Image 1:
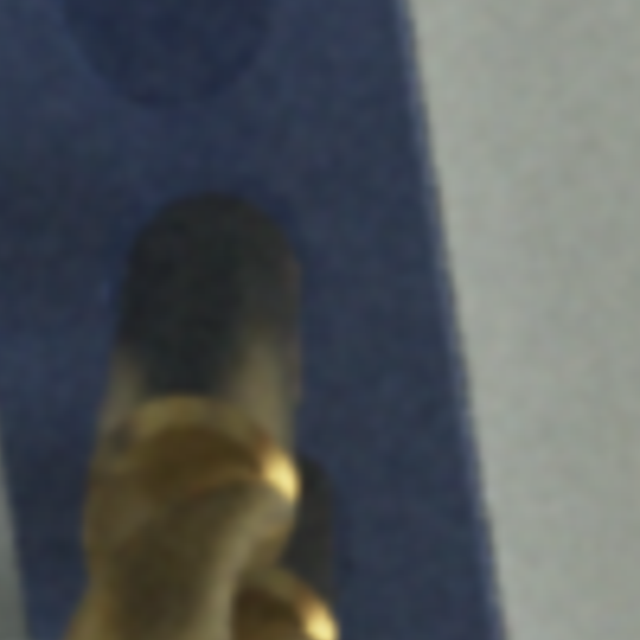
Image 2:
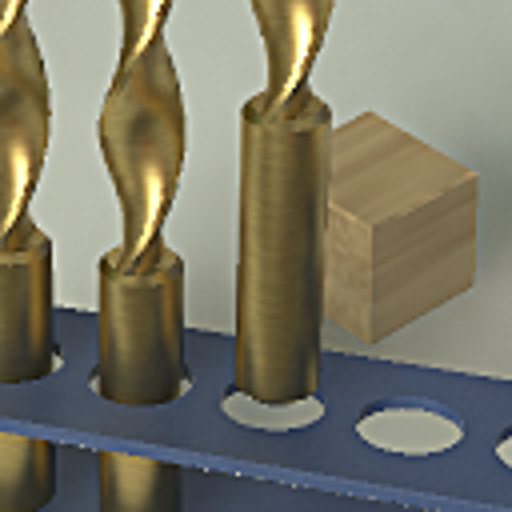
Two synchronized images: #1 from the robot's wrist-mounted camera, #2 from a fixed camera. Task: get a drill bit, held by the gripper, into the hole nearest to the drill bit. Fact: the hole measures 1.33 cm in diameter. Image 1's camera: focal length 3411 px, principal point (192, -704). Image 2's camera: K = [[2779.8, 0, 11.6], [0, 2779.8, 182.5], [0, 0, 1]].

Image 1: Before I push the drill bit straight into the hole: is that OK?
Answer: Yes. It's lined up and straight, so guide it straight in.
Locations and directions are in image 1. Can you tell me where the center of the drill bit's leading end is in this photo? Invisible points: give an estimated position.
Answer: (212, 273)
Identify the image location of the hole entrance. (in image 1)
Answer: (206, 272)
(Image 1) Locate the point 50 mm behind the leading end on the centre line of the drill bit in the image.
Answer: (179, 597)
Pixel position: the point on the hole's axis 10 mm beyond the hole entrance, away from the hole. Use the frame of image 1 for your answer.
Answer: (200, 323)
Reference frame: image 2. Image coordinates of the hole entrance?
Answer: (273, 401)
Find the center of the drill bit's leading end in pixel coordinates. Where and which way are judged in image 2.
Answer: (276, 387)
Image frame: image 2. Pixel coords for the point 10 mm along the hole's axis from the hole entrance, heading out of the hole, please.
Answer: (275, 330)
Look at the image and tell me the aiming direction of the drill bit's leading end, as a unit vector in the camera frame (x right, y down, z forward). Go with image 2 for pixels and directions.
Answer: [0.01, 0.89, 0.45]
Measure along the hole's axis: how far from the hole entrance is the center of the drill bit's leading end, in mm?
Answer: 2.3 mm
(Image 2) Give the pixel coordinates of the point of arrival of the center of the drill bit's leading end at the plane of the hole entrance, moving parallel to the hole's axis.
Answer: (276, 404)
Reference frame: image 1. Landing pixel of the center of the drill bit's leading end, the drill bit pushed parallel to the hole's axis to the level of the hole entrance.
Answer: (213, 261)
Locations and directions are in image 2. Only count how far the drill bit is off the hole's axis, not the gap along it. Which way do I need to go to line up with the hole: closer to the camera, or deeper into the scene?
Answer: Deeper into the scene.
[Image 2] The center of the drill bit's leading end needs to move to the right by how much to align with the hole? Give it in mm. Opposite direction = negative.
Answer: -0.4
